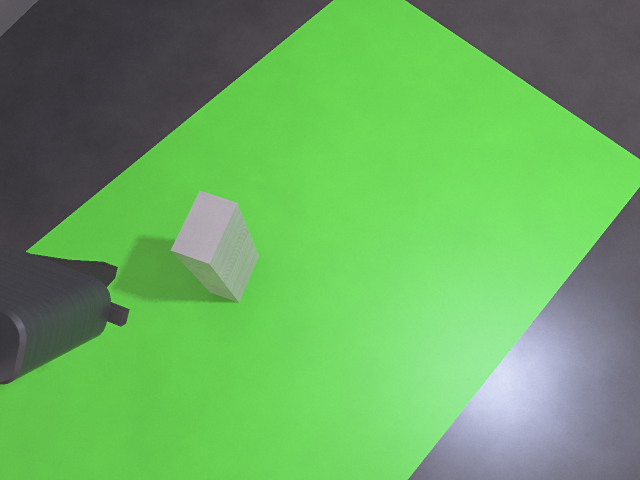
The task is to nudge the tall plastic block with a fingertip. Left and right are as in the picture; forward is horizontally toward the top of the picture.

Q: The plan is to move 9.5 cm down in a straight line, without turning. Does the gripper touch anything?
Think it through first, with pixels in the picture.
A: Path of the gripper's tip: [109, 269] to [157, 301]
Height above the table: 11.4 cm to 1.9 cm
Nothing is in the way.
Answer: No
